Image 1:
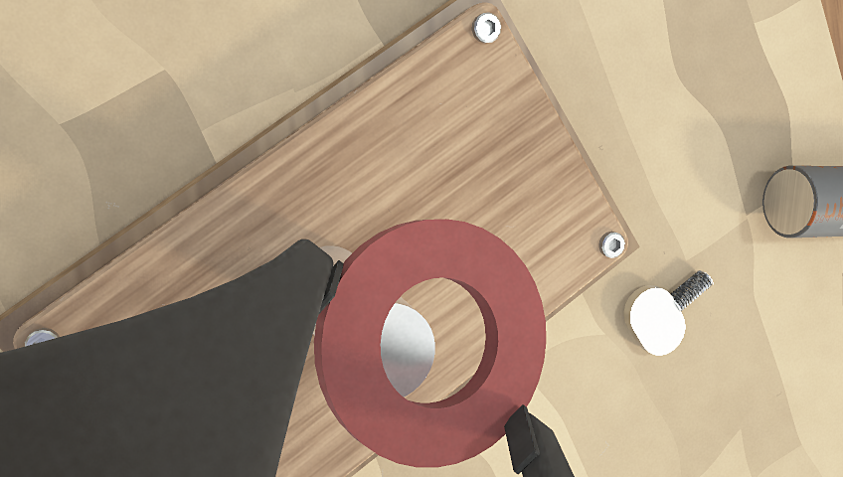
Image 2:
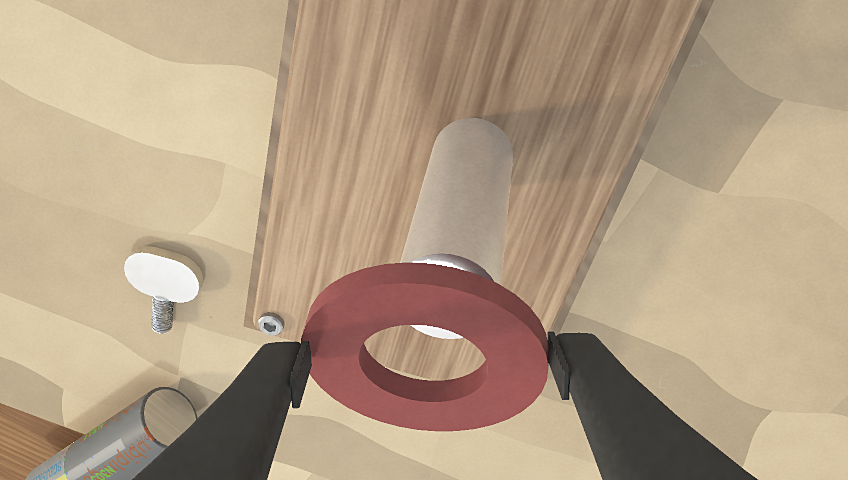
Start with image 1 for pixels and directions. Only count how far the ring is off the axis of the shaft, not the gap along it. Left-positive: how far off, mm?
-6.5 mm
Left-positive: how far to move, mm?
6.5 mm
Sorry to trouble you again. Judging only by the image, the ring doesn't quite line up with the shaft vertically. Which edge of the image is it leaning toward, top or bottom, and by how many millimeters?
Top, 3.2 mm
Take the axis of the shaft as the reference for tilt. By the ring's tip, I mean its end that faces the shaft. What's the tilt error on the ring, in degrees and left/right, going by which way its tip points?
7° left
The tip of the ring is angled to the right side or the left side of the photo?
It is angled to the left side.
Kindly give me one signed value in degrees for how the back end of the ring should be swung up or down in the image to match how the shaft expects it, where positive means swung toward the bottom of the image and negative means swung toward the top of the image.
+10°
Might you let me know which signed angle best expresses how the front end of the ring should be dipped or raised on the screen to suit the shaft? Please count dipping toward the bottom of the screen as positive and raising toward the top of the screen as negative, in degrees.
-10°
